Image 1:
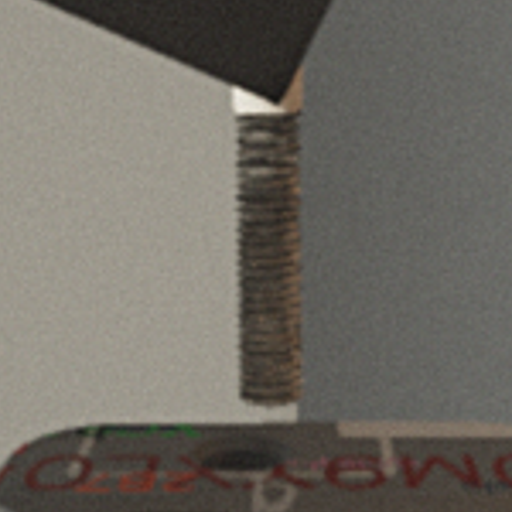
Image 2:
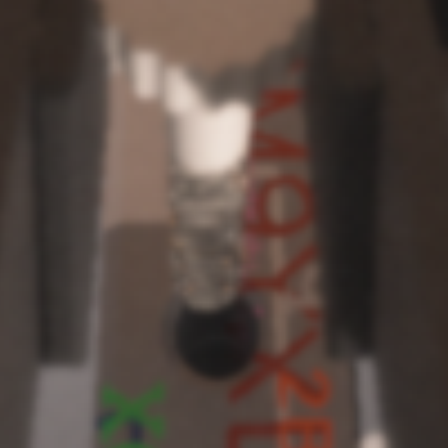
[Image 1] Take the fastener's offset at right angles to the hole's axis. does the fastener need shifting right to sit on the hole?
no
